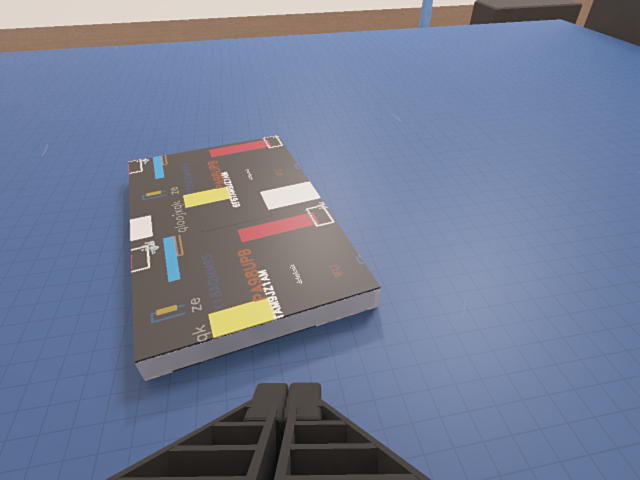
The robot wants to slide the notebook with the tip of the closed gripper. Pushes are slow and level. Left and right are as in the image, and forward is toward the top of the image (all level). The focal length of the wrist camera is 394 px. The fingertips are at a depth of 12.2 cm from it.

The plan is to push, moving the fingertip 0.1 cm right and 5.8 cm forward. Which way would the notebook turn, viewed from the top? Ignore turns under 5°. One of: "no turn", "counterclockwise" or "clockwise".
counterclockwise

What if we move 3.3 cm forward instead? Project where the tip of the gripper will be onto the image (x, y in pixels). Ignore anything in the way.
(294, 324)

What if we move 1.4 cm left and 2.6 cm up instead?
(230, 365)

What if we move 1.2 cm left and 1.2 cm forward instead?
(255, 376)
